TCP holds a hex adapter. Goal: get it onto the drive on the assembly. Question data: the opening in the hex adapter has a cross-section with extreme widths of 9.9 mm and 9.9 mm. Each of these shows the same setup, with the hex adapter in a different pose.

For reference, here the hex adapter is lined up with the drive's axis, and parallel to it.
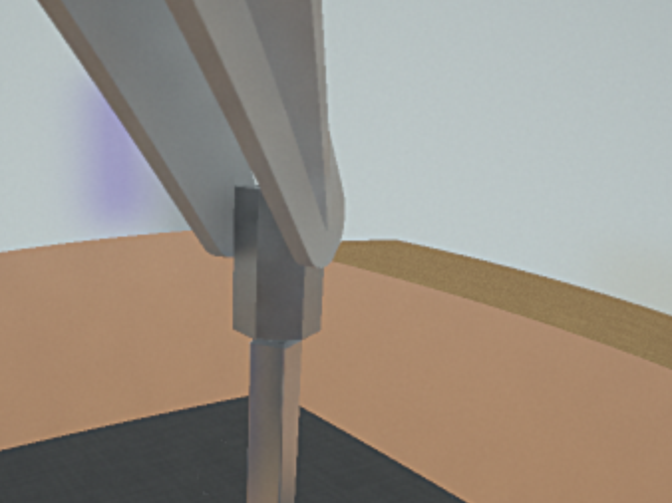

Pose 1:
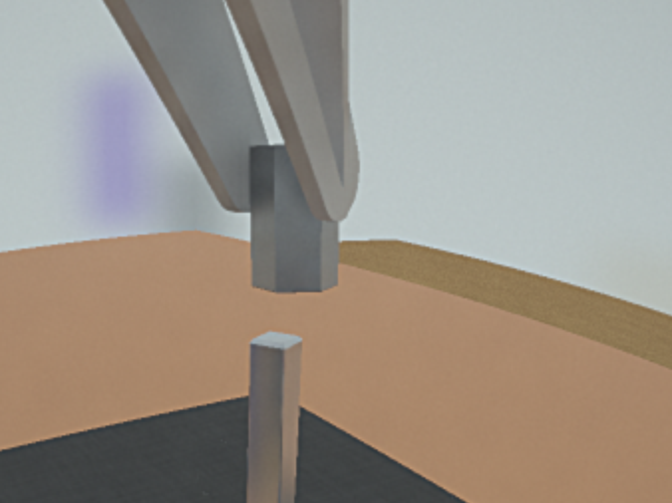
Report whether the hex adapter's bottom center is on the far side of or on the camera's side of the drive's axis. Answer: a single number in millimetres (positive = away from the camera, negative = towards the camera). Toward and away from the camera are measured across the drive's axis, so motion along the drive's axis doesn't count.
6.0

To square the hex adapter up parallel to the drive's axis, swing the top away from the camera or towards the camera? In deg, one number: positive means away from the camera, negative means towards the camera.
-1

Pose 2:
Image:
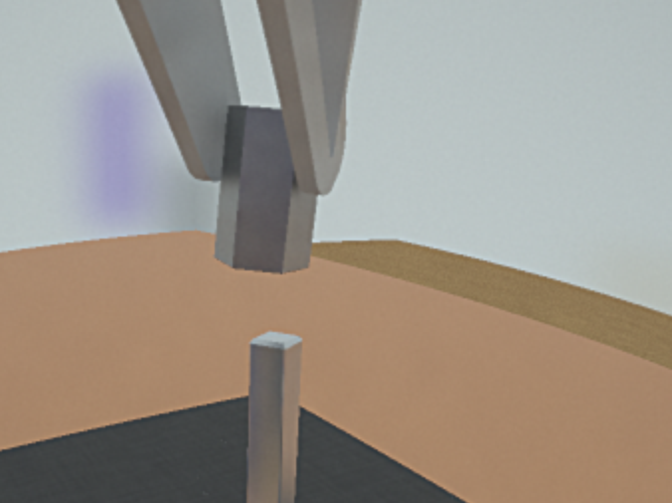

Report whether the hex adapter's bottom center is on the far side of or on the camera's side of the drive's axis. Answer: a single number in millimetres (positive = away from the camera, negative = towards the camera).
-7.6

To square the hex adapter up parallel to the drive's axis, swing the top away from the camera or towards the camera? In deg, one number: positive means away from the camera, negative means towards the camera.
2

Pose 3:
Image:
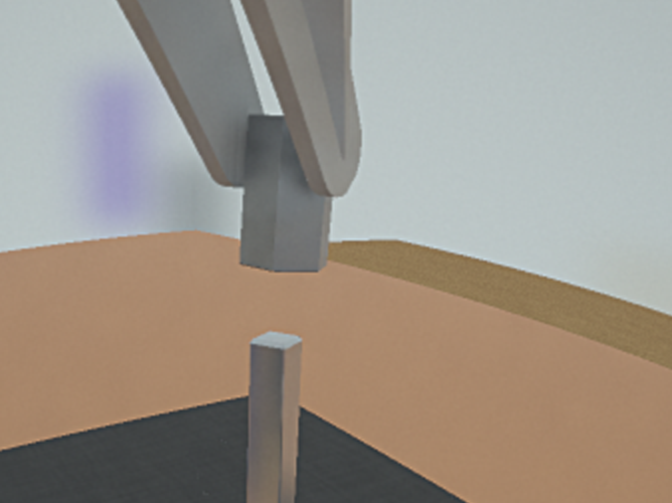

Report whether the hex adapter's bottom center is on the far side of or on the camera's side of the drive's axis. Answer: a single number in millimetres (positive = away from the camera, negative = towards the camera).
-0.8

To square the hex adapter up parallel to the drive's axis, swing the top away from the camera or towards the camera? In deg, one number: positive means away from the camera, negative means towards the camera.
0

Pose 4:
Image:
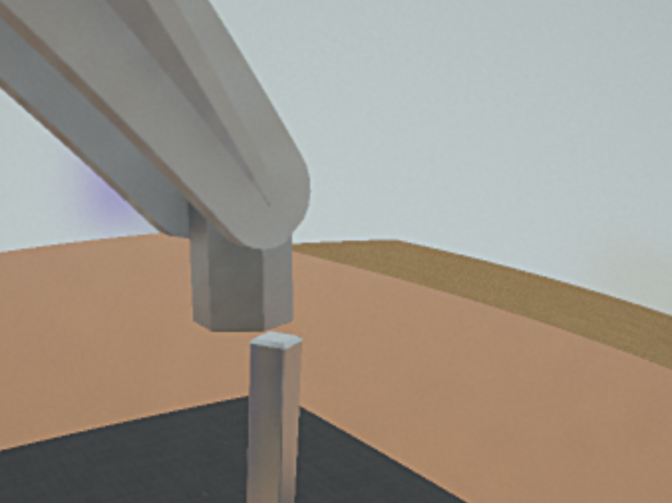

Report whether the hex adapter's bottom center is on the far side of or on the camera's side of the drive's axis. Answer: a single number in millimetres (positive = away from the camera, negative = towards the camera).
-18.2

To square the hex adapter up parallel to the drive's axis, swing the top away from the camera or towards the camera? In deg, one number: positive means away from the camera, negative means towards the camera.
-2

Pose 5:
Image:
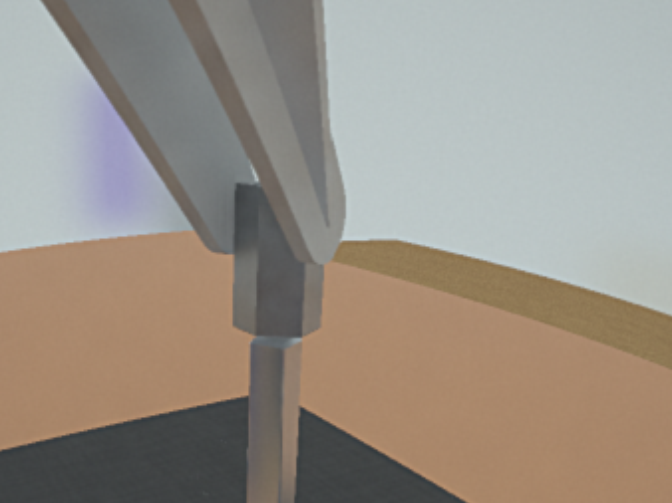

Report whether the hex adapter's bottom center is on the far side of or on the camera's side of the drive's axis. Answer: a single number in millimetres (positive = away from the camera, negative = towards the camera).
0.0

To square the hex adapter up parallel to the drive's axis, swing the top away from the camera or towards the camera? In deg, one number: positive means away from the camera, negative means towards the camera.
0

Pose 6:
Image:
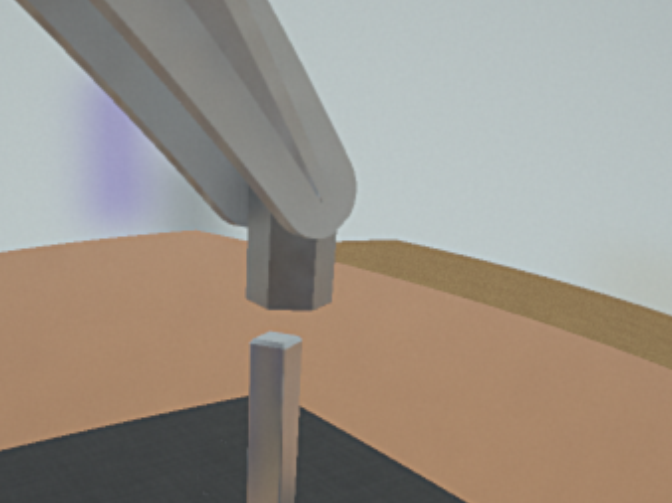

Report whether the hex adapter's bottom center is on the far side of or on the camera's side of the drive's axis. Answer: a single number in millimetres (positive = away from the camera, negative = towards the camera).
6.2

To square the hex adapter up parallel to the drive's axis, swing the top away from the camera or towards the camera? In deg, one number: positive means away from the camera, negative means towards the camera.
2

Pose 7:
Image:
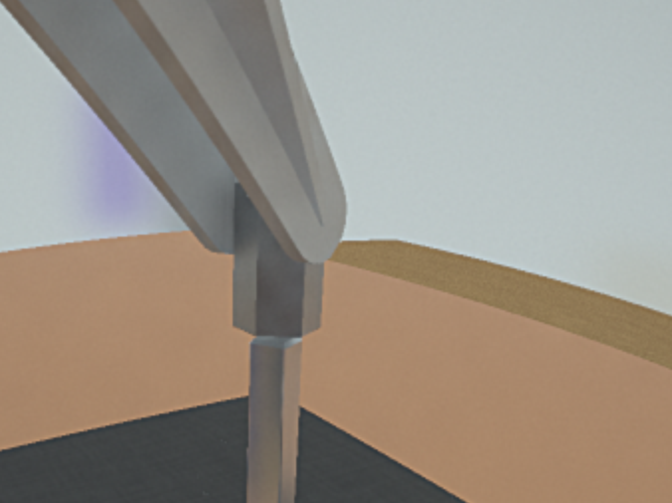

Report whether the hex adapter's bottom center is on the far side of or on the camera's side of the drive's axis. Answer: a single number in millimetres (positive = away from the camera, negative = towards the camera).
0.1

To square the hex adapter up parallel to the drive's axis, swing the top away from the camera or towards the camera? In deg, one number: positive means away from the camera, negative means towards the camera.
0
